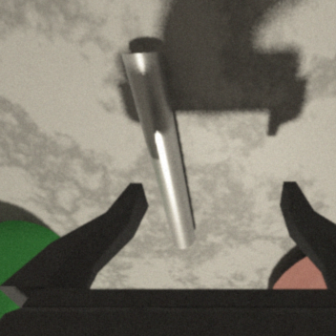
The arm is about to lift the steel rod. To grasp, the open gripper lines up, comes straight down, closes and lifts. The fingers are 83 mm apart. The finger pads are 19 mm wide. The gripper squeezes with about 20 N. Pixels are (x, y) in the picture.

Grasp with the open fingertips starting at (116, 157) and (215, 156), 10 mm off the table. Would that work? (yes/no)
yes
